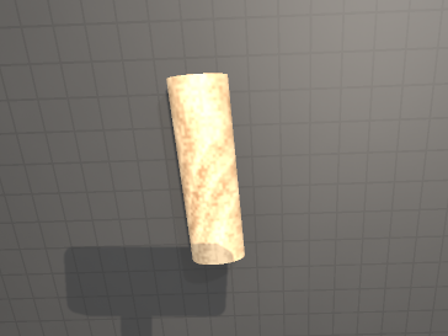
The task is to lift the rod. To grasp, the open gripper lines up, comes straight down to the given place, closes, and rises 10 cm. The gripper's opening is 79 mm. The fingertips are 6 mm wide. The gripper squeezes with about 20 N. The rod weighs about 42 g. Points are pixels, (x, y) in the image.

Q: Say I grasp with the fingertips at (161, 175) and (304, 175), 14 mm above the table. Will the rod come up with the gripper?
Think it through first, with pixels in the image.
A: Way in: clear.
The fingers overlap it by 17 mm from their tips.
Width at the pads: 30 mm
Once gripped, the pads press on it head-on.
Weight: about 42 g
Center of mass: (209, 174), 1 mm horizontally from the middle of where it's gripped
The pads can hold that.
Answer: Yes.
